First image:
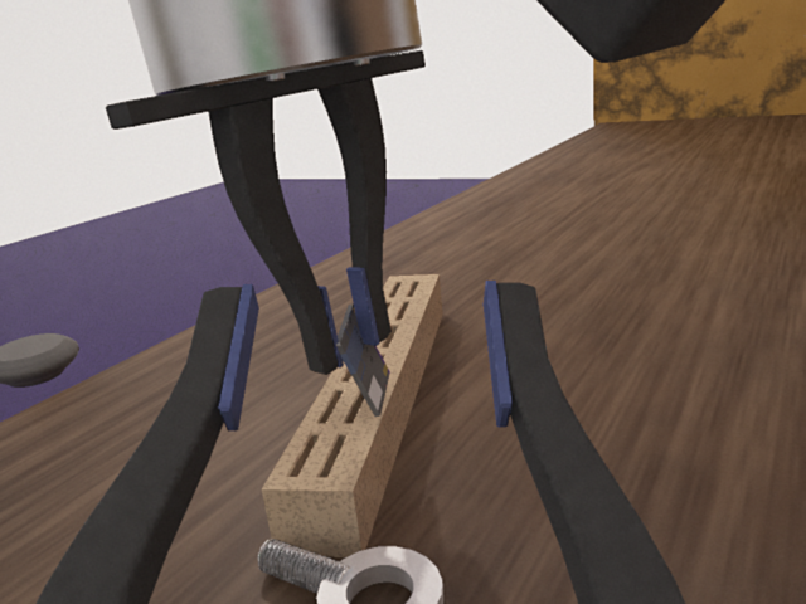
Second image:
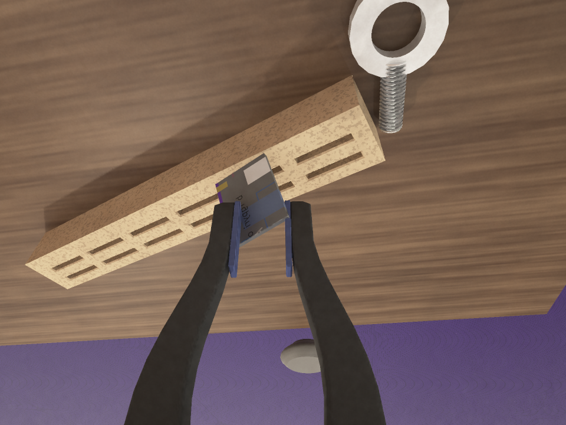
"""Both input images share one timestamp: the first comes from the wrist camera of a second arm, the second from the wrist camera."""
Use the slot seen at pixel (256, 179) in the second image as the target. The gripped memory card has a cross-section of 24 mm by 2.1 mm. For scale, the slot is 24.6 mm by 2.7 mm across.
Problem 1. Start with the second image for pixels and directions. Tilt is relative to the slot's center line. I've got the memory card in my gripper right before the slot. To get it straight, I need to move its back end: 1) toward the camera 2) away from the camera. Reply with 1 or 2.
1
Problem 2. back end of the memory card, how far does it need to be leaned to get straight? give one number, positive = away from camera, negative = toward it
-5°
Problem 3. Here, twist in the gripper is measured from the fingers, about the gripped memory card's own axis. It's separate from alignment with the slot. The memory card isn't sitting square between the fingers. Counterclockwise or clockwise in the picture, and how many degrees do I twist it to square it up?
Clockwise, 29°
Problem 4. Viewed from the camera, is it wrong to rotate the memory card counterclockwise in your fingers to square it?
Yes
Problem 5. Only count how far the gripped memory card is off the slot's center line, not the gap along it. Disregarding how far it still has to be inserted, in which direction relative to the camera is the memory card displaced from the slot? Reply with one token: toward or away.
toward
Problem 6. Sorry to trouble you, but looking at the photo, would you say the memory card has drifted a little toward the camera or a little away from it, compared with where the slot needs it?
toward
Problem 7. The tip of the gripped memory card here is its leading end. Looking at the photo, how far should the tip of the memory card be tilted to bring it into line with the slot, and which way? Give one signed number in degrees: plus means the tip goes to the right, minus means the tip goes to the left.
19°
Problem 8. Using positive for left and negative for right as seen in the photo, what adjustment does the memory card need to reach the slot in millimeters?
-7.0 mm
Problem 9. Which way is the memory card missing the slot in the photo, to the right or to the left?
It's missing it to the left.
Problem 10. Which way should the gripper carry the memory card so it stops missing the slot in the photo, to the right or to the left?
It should carry it to the right.
